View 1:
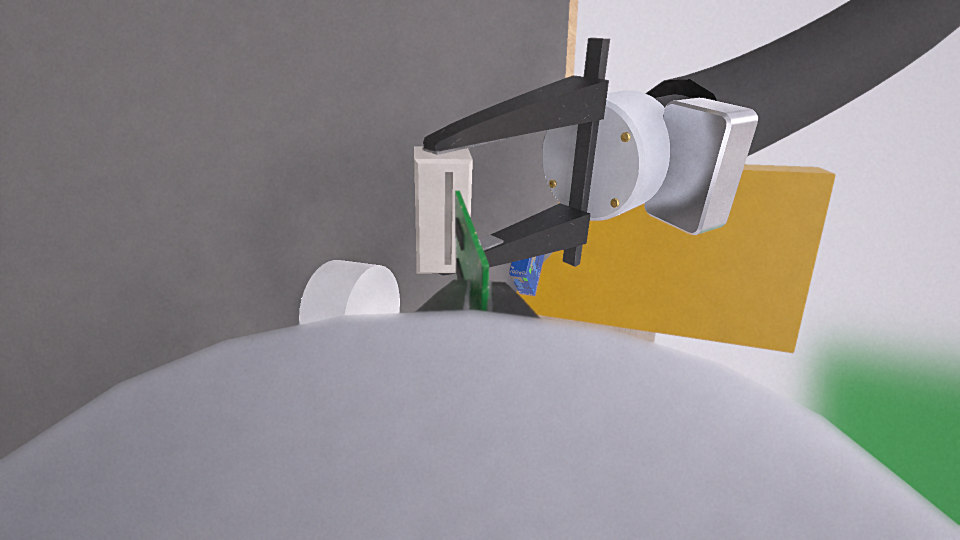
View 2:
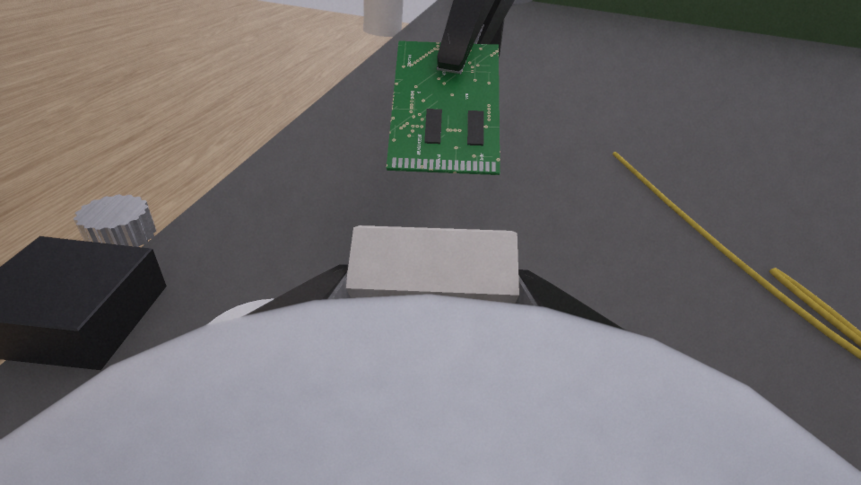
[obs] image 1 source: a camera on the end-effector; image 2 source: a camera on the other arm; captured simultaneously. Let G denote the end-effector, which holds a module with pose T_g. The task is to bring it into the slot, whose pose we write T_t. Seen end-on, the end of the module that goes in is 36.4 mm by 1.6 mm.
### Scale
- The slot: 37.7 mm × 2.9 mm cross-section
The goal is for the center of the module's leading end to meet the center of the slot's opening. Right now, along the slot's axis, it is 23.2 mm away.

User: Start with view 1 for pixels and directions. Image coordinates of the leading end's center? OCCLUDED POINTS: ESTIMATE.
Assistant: [457, 241]

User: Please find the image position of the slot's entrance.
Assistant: [448, 220]

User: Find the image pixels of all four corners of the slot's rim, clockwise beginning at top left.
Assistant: [444, 172], [453, 172], [451, 264], [444, 264]

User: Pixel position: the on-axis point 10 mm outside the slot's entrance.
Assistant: [450, 230]

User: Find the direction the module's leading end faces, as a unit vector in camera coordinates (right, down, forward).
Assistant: [-0.16, -0.47, 0.87]

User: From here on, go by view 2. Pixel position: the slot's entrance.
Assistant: [435, 239]

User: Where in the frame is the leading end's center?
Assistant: [442, 171]

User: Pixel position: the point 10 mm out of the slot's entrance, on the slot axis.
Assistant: [436, 210]

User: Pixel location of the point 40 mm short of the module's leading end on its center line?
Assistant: [447, 74]

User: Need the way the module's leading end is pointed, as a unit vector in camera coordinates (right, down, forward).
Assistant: [-0.05, 0.93, -0.37]

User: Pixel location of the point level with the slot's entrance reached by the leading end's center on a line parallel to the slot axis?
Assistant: [440, 236]

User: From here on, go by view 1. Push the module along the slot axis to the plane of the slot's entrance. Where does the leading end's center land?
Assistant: [452, 217]

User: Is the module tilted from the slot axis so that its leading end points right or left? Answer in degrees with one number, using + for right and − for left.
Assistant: -2

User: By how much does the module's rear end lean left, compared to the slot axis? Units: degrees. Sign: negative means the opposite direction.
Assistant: -2

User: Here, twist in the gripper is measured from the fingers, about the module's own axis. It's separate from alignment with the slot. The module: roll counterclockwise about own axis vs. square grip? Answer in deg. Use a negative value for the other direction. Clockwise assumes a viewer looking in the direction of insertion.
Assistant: +1

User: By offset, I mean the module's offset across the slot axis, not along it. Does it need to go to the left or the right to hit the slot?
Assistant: left

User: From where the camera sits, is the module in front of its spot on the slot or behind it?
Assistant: in front

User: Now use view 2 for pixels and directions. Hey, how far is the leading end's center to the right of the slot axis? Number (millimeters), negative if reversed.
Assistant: +1
